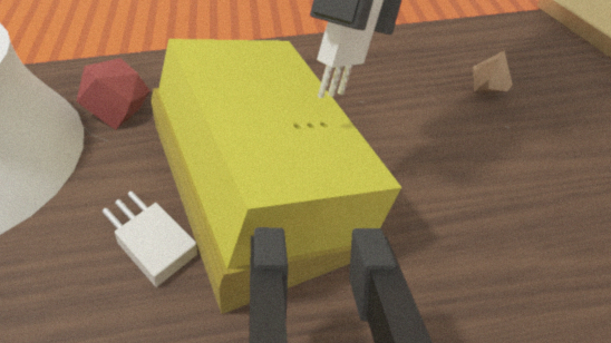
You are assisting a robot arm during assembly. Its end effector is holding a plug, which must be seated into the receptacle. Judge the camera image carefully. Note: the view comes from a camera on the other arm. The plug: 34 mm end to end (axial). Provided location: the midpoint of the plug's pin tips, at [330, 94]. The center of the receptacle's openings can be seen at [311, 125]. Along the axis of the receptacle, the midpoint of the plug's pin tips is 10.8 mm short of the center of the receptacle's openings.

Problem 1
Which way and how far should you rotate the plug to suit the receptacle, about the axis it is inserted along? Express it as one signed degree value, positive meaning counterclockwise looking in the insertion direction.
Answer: -17°

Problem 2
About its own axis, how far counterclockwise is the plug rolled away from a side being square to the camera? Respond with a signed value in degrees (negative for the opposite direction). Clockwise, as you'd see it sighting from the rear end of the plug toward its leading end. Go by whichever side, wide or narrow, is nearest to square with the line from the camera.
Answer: -35

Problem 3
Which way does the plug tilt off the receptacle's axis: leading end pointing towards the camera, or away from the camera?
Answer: towards

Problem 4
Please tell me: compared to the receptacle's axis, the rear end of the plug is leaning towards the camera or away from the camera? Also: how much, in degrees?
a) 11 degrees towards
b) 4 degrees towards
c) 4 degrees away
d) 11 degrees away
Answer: d

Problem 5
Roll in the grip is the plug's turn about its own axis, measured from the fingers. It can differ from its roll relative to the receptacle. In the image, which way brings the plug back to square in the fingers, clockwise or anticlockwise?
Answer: anticlockwise

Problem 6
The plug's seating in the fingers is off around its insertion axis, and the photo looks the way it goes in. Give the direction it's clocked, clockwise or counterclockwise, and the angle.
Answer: clockwise, 12°

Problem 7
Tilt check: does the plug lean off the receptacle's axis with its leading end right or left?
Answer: right

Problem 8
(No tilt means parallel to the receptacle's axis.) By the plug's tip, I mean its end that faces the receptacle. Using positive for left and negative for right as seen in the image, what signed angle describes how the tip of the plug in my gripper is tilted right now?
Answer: -5°

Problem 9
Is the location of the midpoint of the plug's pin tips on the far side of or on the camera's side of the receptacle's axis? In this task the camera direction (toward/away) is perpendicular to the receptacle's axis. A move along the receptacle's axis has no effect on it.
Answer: far side

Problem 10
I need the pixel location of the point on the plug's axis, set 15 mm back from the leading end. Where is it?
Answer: [343, 52]

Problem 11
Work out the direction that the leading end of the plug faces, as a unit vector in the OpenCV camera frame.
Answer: [-0.23, 0.92, 0.31]

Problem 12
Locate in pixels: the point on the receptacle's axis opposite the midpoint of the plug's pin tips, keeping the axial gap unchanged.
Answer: [321, 98]

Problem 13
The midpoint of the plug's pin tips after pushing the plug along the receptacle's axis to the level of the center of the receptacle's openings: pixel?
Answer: [320, 120]

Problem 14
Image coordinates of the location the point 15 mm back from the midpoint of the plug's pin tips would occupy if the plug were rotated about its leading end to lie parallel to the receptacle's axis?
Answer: [346, 56]
